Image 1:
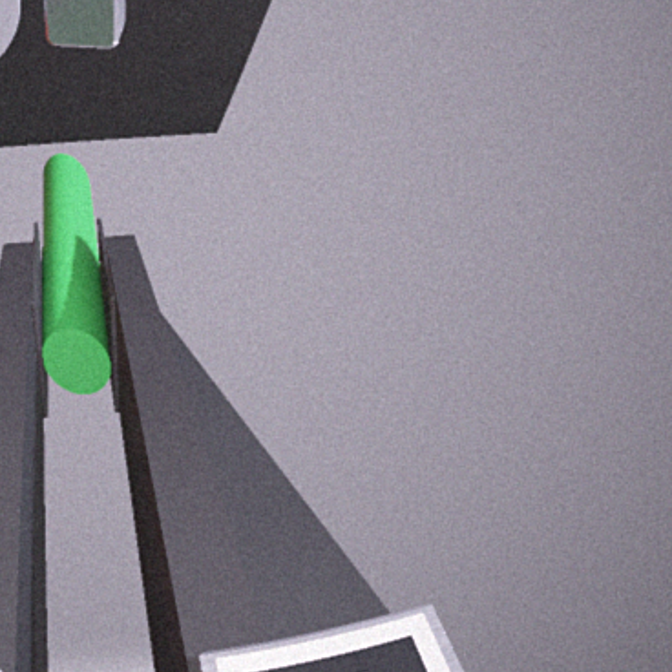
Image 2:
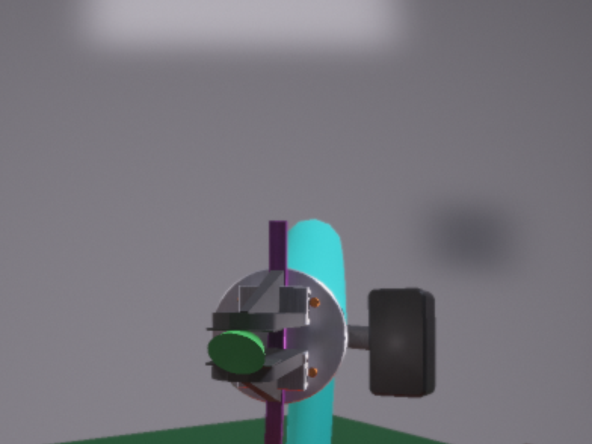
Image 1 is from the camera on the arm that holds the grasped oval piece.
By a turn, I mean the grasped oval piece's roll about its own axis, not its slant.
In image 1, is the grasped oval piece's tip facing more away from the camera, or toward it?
Away
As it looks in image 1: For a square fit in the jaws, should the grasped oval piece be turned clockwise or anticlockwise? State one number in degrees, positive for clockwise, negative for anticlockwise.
15
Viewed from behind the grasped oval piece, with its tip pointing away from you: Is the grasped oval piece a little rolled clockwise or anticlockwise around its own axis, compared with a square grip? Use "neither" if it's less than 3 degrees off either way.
Anticlockwise
